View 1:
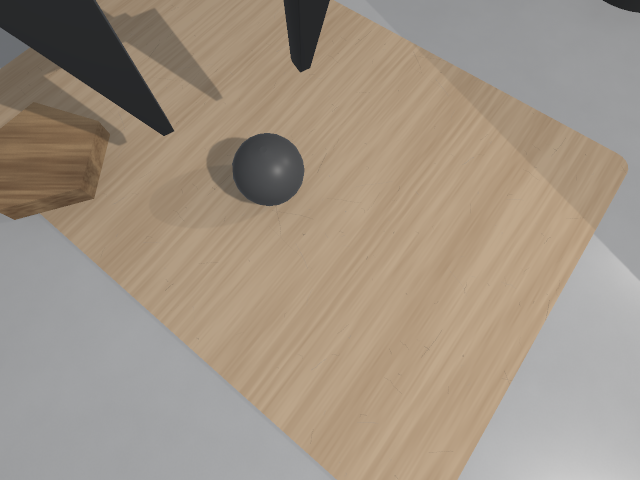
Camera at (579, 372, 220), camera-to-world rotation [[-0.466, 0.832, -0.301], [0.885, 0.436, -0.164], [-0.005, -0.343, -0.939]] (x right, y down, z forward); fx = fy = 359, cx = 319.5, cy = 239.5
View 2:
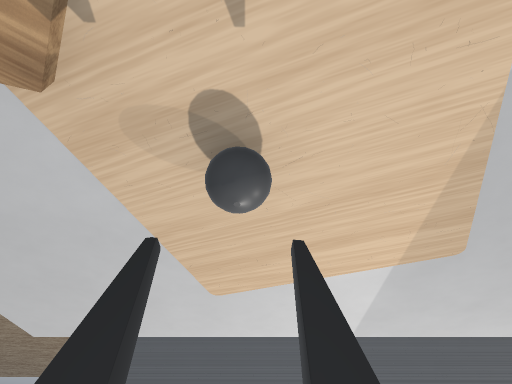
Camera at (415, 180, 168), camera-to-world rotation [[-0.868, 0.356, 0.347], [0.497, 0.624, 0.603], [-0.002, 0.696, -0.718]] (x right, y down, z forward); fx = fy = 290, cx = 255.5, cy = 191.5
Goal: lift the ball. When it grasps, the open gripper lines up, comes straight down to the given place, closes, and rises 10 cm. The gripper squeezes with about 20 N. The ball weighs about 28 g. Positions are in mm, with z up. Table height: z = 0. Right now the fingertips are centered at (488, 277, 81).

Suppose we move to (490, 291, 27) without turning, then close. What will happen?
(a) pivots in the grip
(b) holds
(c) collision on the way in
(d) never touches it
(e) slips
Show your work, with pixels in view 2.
Open fingertips: (191, 188) and (291, 190)
Their height above the table: 27 mm
Way in: clear.
The fingers overlap it by 17 mm from their tips.
Width at the pads: 42 mm
Once gripped, the pads press on it about 10° from head-on.
Weight: about 28 g
Center of mass: (238, 180), 4 mm horizontally from the middle of where it's gripped
The pads can hold that.
Answer: b
